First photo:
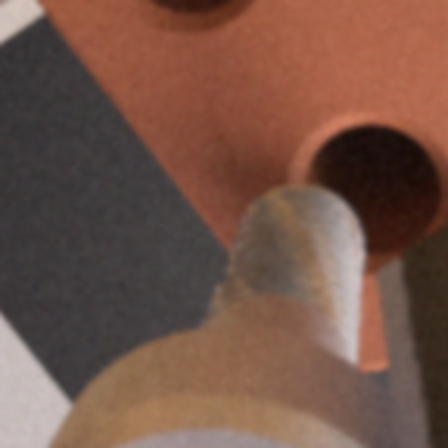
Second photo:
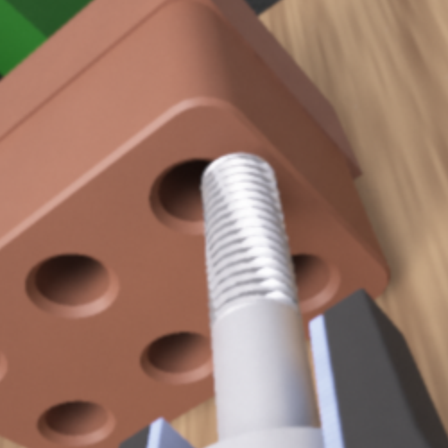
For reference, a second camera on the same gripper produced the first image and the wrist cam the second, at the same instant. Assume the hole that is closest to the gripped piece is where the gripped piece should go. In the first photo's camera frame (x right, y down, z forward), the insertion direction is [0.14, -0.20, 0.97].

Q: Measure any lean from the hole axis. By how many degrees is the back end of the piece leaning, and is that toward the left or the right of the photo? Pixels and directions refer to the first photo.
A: 2°, toward the right.
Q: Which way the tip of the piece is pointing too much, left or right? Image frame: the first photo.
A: It points too much to the left.
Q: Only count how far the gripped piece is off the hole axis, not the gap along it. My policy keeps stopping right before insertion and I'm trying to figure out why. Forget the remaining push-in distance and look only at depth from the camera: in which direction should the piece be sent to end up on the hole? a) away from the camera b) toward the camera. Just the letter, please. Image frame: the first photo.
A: b
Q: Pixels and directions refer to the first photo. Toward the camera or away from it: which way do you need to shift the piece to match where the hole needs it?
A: Toward
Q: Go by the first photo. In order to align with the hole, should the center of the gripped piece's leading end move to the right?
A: yes
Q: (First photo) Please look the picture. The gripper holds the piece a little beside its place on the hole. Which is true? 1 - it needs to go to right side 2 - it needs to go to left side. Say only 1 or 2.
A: 1
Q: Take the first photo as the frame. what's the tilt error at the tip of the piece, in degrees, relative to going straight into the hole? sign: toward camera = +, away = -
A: -3°
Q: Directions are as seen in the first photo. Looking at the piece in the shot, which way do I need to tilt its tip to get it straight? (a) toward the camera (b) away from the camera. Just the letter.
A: a
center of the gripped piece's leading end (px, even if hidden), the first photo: (300,243)
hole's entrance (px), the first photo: (371,194)
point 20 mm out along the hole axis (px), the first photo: (359,251)
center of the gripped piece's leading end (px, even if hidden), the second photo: (238,181)
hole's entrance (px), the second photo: (198,197)
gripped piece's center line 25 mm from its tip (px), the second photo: (249,267)
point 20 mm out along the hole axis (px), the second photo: (207,260)
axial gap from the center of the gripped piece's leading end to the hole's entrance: 2.9 mm
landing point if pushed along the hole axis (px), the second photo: (237,172)
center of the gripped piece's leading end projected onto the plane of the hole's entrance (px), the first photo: (303,235)
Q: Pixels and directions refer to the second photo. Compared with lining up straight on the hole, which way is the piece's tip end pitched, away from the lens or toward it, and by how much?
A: Toward the lens, 2°
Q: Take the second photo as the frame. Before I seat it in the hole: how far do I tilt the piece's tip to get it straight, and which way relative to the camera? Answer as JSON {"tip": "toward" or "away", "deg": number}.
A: {"tip": "away", "deg": 2}
